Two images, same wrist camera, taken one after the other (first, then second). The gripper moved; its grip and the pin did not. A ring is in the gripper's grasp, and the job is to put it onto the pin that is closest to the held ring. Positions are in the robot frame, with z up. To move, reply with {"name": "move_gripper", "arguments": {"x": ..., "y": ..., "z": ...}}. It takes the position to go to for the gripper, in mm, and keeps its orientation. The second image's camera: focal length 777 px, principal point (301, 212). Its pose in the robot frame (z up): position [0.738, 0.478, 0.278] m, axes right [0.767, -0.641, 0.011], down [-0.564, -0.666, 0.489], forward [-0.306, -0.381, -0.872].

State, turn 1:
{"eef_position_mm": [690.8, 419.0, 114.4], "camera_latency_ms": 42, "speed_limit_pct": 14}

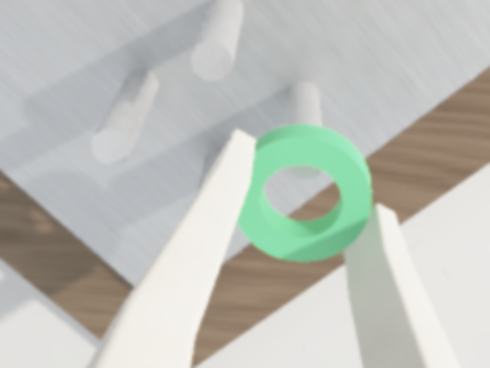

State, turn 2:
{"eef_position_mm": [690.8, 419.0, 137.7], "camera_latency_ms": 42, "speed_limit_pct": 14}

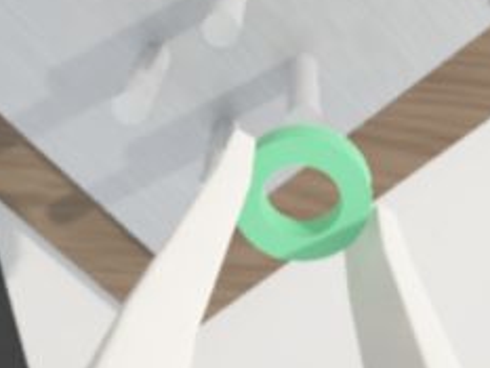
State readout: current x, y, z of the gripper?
[690.8, 419.0, 137.7]

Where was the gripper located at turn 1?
[690.8, 419.0, 114.4]
